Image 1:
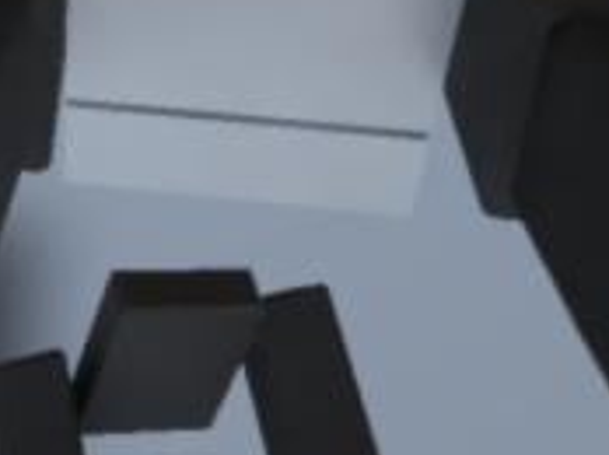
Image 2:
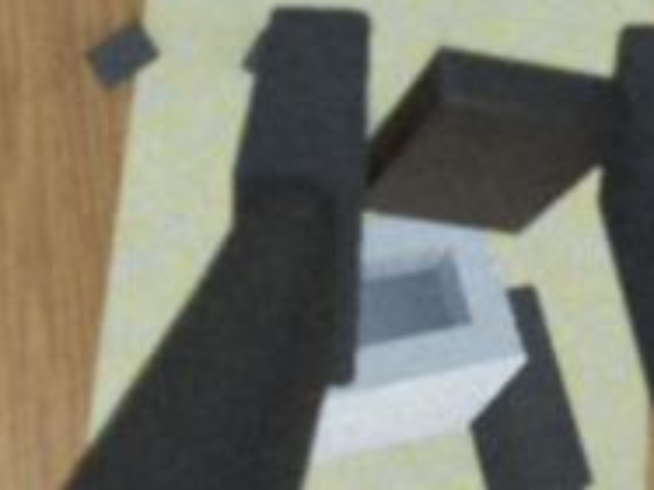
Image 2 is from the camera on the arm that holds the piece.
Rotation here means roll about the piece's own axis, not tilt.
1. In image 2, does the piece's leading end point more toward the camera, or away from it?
Away
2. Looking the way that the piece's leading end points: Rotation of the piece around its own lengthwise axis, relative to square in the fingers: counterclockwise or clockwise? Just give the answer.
Counterclockwise
